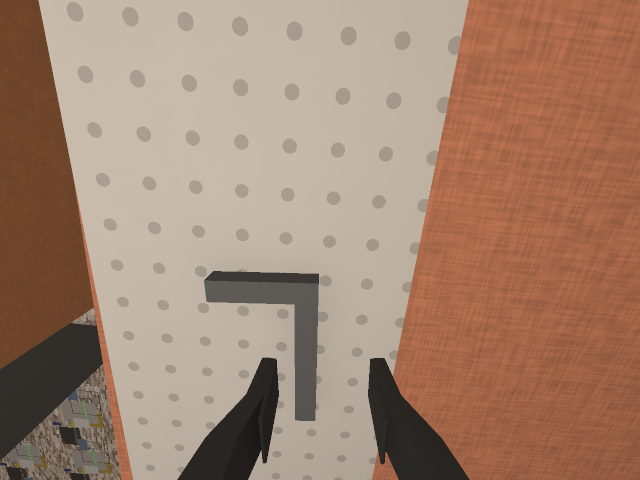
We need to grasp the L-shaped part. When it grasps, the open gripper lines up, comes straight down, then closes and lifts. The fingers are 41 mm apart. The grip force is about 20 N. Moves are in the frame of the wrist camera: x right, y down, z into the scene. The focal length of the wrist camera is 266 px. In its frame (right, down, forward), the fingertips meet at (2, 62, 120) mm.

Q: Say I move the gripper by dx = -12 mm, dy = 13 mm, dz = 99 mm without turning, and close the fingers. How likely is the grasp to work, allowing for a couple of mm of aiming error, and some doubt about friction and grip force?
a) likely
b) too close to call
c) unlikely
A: a

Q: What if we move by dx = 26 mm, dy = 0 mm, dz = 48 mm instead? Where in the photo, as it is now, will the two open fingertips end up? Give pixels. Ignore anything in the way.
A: (331, 337) and (396, 337)

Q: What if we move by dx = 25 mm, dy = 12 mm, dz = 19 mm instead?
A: (331, 381) and (410, 382)

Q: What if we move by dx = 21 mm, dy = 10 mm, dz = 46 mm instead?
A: (323, 354) and (389, 354)

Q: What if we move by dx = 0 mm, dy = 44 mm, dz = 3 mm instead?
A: (279, 468) and (367, 469)

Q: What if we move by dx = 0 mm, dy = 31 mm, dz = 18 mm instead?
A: (283, 418) and (362, 418)

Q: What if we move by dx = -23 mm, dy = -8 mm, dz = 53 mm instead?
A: (255, 322) and (318, 322)

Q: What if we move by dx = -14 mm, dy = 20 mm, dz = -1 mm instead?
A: (247, 421) and (338, 422)

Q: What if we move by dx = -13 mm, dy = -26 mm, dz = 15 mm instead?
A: (257, 309) and (338, 309)
